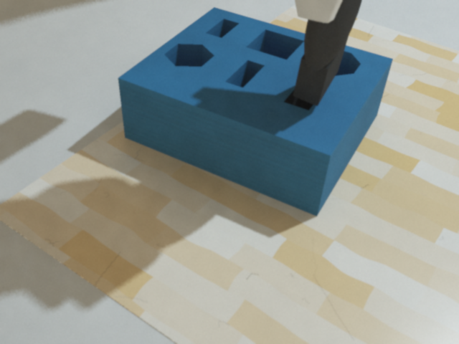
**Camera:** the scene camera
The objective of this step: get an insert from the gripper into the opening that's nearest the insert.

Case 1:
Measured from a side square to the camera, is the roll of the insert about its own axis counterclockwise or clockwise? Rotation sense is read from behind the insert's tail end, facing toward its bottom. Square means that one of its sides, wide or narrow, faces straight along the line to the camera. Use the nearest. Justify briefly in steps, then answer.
Across its bottom, its midline runs from (303, 80) to (326, 89)
Square to the camera, that would run from (303, 81) to (327, 87)
So it's rolled about 12° clockwise
=> Clockwise

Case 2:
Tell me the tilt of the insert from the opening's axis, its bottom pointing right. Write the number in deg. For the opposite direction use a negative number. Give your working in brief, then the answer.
Bottom at (315, 84)
30 mm back along its center line: (325, 46)
If it were straight, that would be at (323, 37)
The difference has a component of 3.2 px right
At about 1.9 px/mm, that's 3.2 / 1.9 = 1.7 mm
Its tail end leans asin(1.7 / 30) = 3° that way, so its bottom points left
=> -3

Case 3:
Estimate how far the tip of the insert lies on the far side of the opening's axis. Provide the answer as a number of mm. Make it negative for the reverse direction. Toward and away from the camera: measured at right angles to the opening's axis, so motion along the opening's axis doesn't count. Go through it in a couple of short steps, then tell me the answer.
Bottom at (315, 84), opening at (306, 93)
Gap along the axis ≈ 7.4 mm
Pushed straight in, it lands at (313, 95)
Its miss has a component of 1.2 px closer to the camera
Scale that way ≈ 0.95 px/mm
Offset = 1.2 / 0.95 = 1.3 mm
=> -1.3

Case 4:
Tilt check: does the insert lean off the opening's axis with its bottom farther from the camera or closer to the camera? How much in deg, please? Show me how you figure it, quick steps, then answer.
Bottom at (315, 84)
30 mm back along its center line: (325, 46)
If it were straight, that would be at (323, 37)
The difference has a component of 6.7 px closer to the camera
At about 0.91 px/mm, that's 6.7 / 0.91 = 7.4 mm
Its tail end leans asin(7.4 / 30) = 14° that way, so its bottom points farther from the camera
=> 14° farther
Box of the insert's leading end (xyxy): [293, 64, 336, 106]
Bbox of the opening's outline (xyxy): [283, 77, 328, 110]
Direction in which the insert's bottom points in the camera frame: [-0.05, 0.54, 0.84]
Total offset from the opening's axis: 4.4 mm
